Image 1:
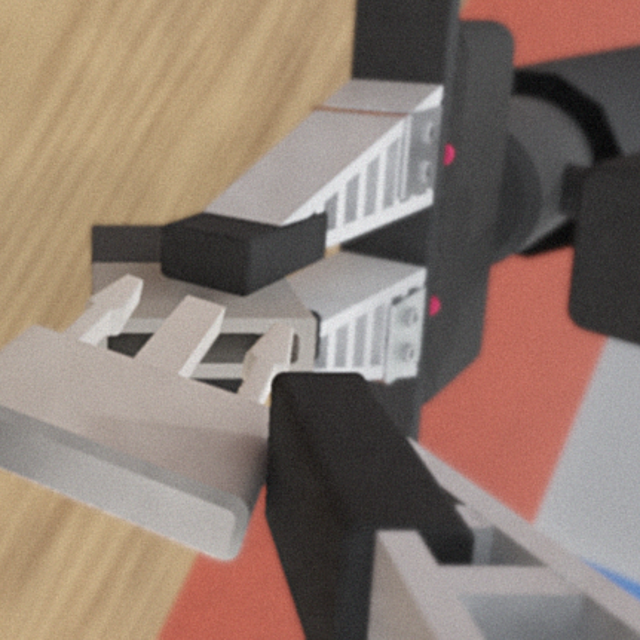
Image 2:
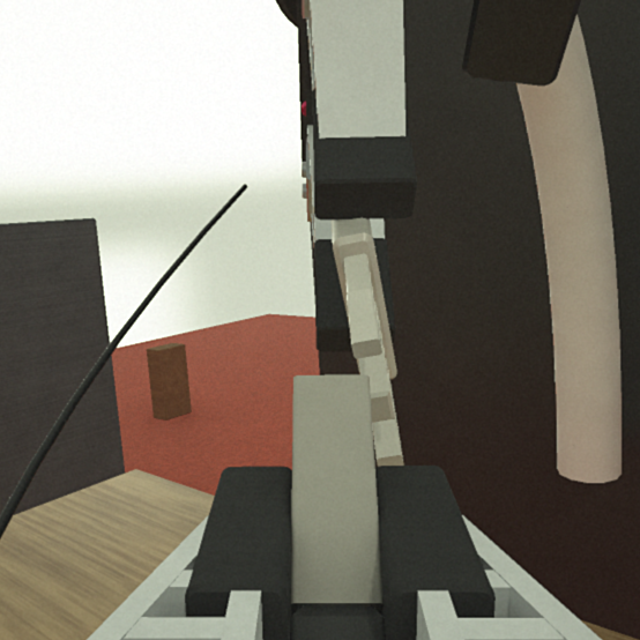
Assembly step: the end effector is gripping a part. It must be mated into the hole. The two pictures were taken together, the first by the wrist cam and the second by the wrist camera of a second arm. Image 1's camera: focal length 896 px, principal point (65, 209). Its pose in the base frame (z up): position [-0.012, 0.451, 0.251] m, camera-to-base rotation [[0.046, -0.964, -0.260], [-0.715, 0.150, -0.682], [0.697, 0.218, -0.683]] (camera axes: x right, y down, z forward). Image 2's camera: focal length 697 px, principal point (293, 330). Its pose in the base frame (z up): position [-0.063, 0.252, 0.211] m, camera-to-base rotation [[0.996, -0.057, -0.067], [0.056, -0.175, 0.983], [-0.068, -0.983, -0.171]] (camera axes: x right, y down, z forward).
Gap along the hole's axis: 5 mm
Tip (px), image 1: (204, 312)
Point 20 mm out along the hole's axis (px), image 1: (222, 410)
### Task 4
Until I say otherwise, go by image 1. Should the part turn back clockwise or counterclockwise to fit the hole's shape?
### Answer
counterclockwise
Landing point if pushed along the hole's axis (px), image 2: (381, 437)
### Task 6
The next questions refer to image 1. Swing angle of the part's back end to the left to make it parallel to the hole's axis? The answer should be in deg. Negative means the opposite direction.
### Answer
-20
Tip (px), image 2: (379, 409)
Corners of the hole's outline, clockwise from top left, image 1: (106, 332), (300, 333), (298, 363), (106, 363)
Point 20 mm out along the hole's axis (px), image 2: (327, 324)
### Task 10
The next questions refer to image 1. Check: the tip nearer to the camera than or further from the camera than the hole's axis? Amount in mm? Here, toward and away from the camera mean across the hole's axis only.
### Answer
Nearer, 7 mm
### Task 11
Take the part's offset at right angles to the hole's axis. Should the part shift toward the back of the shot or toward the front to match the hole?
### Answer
Toward the back
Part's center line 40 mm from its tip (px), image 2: (362, 279)
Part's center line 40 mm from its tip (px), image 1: (105, 442)
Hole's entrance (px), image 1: (202, 348)
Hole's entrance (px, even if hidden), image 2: (330, 436)
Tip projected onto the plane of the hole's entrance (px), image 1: (200, 301)
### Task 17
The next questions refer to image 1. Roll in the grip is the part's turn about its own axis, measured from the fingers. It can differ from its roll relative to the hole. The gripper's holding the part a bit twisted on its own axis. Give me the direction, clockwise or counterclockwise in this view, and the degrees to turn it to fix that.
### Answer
Counterclockwise, 11°
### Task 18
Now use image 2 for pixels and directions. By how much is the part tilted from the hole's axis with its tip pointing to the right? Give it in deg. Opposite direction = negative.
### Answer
1
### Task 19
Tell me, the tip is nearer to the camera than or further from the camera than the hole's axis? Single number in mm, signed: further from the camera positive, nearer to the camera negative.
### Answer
1
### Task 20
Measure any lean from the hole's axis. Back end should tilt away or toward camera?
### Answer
toward
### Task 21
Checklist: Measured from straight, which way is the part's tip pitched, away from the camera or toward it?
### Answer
The tip is pitched 21° toward the camera.
